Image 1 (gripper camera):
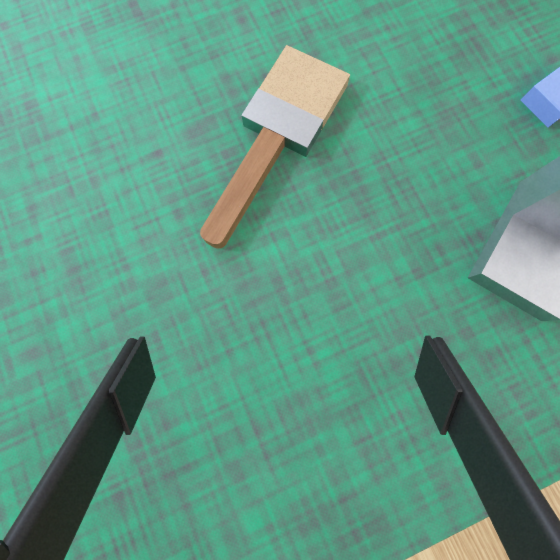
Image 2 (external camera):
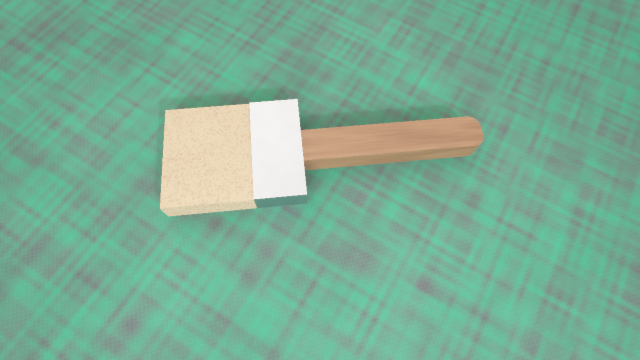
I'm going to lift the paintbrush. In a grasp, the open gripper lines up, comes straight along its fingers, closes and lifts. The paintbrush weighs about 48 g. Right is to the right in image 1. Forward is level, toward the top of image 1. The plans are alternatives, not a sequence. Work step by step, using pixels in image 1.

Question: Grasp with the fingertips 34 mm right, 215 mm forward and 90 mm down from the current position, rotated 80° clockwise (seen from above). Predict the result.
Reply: Open fingertips: [314, 12] and [341, 130]
Their height above the table: 10 mm
Way in: clear.
The fingers overlap it by 13 mm from their tips.
They meet a corner or a slope.
That's too steep for friction to hold.
Answer: It slips out of the fingers as they lift.

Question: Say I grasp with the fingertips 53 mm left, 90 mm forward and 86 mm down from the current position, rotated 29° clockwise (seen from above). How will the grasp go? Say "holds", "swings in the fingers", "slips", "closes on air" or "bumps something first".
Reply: Open fingertips: [145, 185] and [275, 255]
Their height above the table: 14 mm
Way in: clear.
The fingers overlap it by 6 mm from their tips.
Width at the pads: 17 mm
Once gripped, the pads press on it head-on.
Weight: about 48 g
Center of mass: [278, 130]
The pads can hold that.
Answer: holds

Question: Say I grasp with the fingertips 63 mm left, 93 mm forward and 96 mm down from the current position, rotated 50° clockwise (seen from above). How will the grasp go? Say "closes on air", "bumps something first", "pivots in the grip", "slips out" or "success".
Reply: Open fingertips: [155, 168] and [243, 274]
Their height above the table: 5 mm
Way in: a finger hits the table at [147, 177].
Answer: bumps something first

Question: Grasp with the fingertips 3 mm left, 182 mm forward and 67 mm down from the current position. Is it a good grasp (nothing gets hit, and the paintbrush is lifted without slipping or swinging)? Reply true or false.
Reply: Open fingertips: [202, 84] and [356, 82]
Their height above the table: 34 mm
Way in: clear.
Between the pads: nothing. They close 18 mm short of it.
Answer: false

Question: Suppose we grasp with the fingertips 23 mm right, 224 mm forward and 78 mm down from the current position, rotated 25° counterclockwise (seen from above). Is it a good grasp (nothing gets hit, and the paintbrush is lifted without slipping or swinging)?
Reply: Open fingertips: [248, 71] and [377, 17]
Their height above the table: 23 mm
Way in: clear.
Between the pads: nothing. They close 5 mm to the side of it.
Answer: No

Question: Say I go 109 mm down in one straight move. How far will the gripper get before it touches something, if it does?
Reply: Path of the gripper's tip: [284, 356] to [284, 348]
Height above the table: 101 mm to -8 mm
After 94 mm, a finger hits the table at [205, 361].
Answer: About 94 mm
